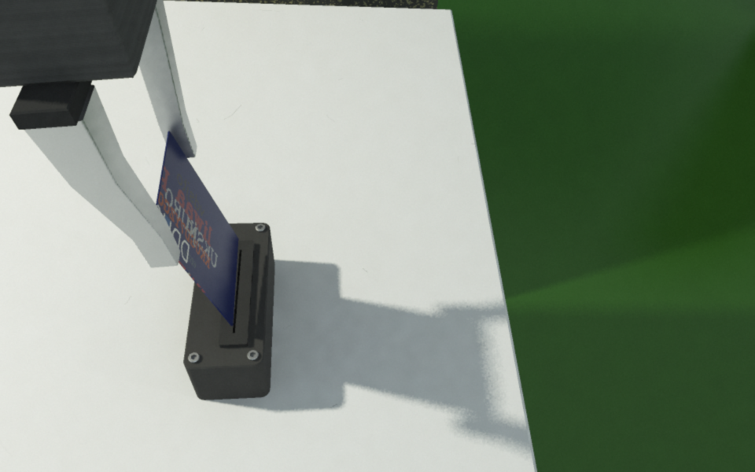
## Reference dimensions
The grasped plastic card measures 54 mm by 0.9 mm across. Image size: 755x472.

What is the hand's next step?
Swing the grasped plastic card's back end 14° right, pivoting on its bottom. Then push it straight in.
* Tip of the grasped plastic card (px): (235, 280)
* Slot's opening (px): (237, 289)
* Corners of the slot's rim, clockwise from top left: (239, 251), (241, 251), (235, 331), (232, 331)
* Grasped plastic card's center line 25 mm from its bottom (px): (217, 255)
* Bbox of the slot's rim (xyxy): [232, 251, 241, 331]
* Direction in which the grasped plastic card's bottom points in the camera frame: [0.17, 0.56, 0.81]
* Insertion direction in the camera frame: [-0.05, 0.63, 0.77]
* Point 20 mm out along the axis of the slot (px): (232, 267)
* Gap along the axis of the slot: 8.1 mm
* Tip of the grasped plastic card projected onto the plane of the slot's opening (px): (237, 289)
